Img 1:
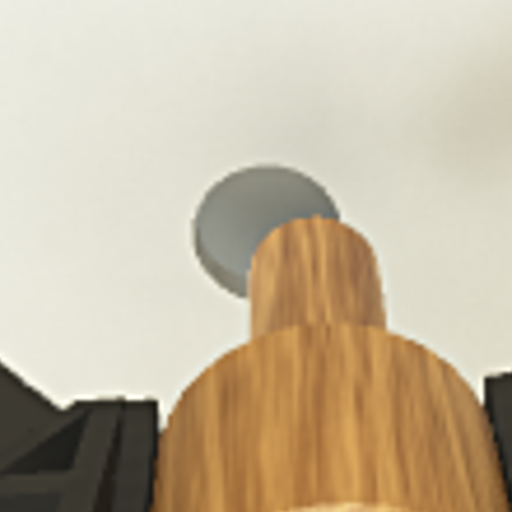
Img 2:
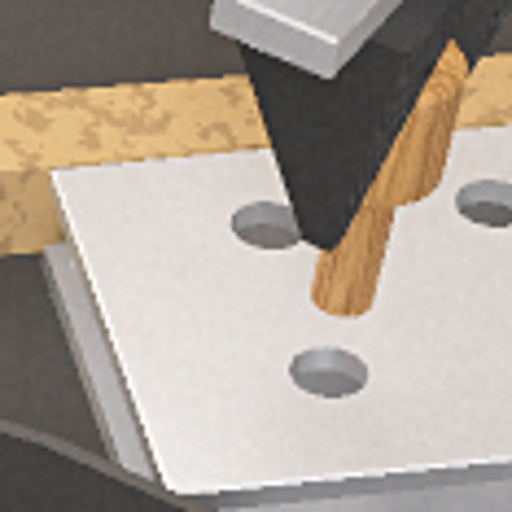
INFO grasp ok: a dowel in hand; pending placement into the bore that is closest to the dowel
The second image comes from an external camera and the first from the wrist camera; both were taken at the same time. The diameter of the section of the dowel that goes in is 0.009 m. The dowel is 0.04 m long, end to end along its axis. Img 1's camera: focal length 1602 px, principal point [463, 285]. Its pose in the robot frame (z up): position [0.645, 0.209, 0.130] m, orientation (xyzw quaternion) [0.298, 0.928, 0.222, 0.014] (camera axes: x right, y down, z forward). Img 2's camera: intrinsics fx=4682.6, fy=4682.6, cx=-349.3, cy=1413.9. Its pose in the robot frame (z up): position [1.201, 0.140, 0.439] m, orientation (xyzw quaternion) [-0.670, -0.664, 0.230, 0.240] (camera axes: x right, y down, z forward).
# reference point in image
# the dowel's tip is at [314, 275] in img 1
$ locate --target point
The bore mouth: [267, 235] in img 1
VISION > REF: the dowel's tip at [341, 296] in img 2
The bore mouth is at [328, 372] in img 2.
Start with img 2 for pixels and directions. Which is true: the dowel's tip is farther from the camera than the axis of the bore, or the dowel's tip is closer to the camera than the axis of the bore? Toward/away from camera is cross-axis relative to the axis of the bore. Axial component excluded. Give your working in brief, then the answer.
Img 2: tip at [341, 296], bore at [328, 372]
Img 1: tip at [314, 275], bore at [267, 235]
Let g be the gap along the axis, d the offset away from img 2's camera, and s the offset to the right in img 2
s ≈ 0.1 mm
In img 2 it looks 10.4 mm out along the axis: 0.79 g + 0.62 d = 10.4
In img 1 it looks 3.3 mm across the axis (right is positive): 0.9 d + 0.44 s = 3.3
Solving: g = 10.3 mm, d = 3.6 mm
Answer: Farther
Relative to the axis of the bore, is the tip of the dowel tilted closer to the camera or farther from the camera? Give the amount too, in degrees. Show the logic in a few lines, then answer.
If it were straight, the dowel would be seen about 53° from end-on
It's seen about 52° from end-on
Its tail end leans 53 - 52 = 1° closer to the camera, so its tip points farther from the camera
Answer: 1° farther
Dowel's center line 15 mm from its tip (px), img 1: [322, 391]
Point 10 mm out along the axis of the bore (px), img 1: [267, 291]
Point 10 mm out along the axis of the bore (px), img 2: [337, 314]
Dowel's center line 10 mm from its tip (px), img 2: [355, 239]
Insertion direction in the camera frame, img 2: [-0.01, 0.63, 0.78]
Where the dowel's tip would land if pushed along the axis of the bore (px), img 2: [332, 356]
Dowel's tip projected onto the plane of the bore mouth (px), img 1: [311, 217]
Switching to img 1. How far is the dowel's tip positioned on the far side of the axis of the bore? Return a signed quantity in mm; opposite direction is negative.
-1.3
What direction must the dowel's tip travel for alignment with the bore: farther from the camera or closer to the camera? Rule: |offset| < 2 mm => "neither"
neither
